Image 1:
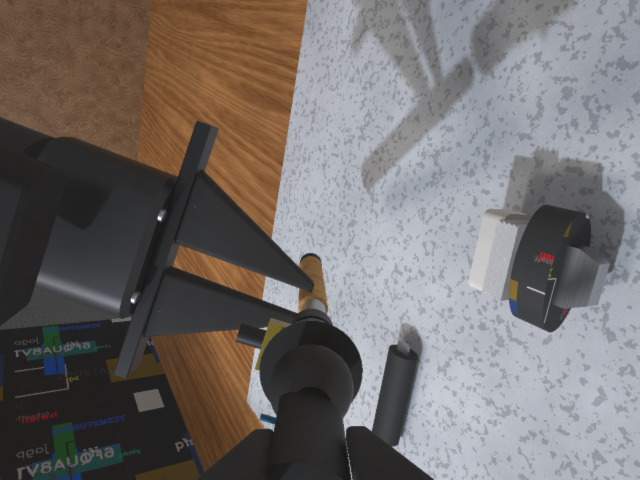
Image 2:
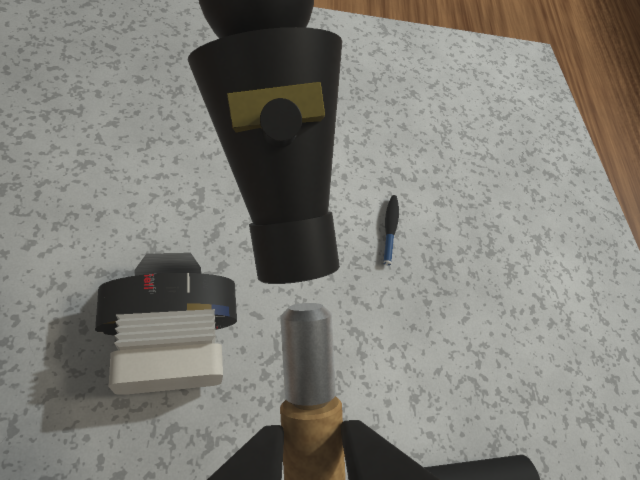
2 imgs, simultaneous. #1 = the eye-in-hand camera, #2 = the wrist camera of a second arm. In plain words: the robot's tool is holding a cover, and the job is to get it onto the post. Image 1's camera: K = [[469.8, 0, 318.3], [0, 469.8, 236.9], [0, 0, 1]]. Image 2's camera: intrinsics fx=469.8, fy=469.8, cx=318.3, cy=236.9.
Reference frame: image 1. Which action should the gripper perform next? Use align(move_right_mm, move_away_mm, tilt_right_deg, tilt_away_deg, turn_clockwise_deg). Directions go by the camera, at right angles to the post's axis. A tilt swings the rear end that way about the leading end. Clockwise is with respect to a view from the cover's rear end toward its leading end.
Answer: align(1.0, 1.5, 1, 6, 0)

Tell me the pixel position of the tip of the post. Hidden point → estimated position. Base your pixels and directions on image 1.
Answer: (314, 327)

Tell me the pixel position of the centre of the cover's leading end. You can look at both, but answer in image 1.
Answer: (311, 330)

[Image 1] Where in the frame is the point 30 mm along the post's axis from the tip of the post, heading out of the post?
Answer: (316, 363)

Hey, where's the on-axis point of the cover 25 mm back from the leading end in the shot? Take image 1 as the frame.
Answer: (311, 353)

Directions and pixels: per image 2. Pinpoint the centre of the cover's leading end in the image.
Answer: (299, 273)

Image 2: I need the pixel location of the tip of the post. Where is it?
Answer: (305, 306)

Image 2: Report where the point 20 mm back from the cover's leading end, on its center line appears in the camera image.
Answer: (283, 168)

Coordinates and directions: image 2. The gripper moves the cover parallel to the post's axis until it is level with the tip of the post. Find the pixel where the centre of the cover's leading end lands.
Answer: (300, 308)

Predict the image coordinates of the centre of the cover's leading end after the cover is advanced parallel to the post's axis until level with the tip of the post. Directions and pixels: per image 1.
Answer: (311, 323)

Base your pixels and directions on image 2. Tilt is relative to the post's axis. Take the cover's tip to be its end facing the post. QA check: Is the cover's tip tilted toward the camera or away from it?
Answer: The tip is tilted 3° away from the camera.

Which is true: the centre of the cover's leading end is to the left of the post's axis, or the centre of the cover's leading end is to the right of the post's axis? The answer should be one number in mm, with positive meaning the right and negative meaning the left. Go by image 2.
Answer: -0.9
